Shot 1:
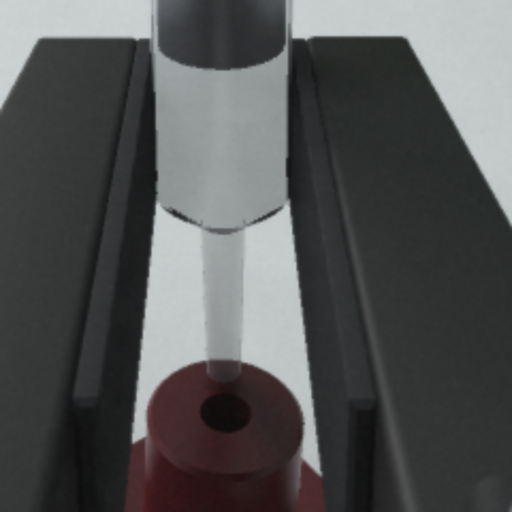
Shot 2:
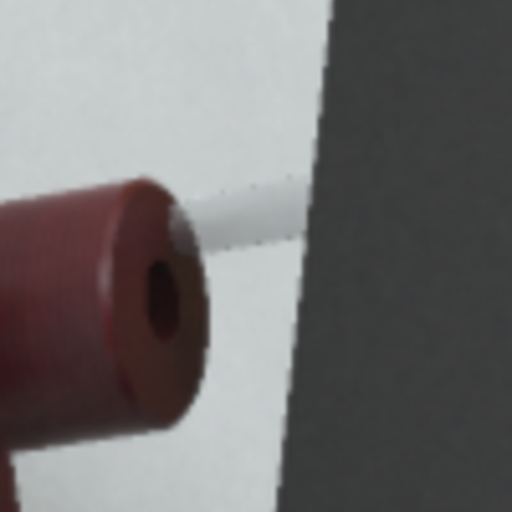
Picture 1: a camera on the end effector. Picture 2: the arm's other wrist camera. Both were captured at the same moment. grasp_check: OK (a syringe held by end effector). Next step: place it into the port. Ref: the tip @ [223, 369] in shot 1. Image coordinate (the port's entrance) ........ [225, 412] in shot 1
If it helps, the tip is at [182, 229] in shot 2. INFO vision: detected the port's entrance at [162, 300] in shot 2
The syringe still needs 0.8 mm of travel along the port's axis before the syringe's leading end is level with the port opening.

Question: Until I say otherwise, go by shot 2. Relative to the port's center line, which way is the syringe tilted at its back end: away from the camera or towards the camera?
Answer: towards
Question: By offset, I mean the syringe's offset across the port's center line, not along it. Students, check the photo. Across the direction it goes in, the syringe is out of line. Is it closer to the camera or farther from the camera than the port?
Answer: Farther
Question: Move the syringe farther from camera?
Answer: No
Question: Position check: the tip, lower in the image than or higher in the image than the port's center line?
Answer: higher
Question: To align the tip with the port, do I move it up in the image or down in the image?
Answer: down
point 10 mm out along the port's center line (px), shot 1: [231, 307]
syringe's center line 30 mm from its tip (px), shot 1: [221, 40]
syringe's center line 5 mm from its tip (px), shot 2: [266, 212]
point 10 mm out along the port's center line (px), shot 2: [339, 272]
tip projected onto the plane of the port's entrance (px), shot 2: [169, 231]
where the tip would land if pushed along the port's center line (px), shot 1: [223, 377]
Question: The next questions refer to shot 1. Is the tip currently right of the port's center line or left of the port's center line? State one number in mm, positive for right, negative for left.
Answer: -0.4
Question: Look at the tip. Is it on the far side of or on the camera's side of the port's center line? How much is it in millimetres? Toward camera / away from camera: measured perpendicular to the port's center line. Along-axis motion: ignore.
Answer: far side, 3.8 mm
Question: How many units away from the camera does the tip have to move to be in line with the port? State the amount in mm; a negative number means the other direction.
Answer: -3.8
